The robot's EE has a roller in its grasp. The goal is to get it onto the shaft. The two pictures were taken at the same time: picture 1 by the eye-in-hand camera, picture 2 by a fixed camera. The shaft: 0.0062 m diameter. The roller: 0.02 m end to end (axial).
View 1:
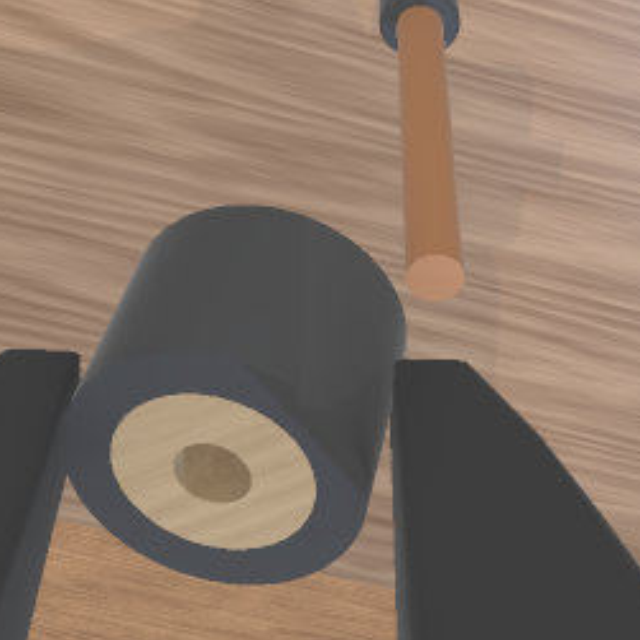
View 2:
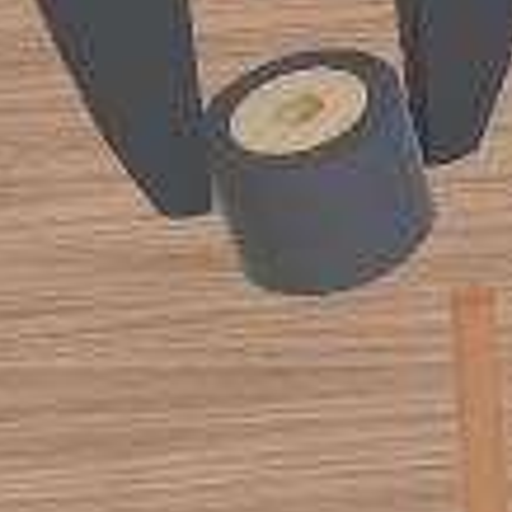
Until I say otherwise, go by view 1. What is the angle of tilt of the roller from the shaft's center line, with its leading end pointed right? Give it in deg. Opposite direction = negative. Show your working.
Leading end at (270, 312)
20 mm back along its center line: (212, 472)
If it were straight, that would be at (257, 472)
The difference has a component of 45.3 px left
At about 11.72 px/mm, that's 45.3 / 11.72 = 3.9 mm
Its back end leans asin(3.9 / 20) = 11° that way, so its leading end points right
So: 11
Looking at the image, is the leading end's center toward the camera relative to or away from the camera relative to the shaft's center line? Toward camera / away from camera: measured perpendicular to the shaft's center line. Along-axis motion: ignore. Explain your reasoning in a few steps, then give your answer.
View 1: leading end at (270, 312), shaft at (435, 278)
View 2: leading end at (337, 233), shaft at (472, 294)
Let g be the gap along the axis, d the offset away from view 1's camera, and s the offset to the right in view 1
s ≈ -16.5 mm
In view 1 it looks 2.3 mm out along the axis: 0.65 g + 0.76 d + 0.06 s = 2.3
In view 2 it looks 8.9 mm out along the axis: 0.84 g - 0.52 d + 0.17 s = 8.9
Solving: g = 10.9 mm, d = -5.0 mm
So: Toward
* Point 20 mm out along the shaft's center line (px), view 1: (443, 420)
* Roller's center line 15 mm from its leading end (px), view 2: (308, 142)
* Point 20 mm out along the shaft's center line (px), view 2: (464, 164)
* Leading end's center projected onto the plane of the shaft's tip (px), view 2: (343, 303)
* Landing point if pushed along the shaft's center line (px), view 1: (276, 240)
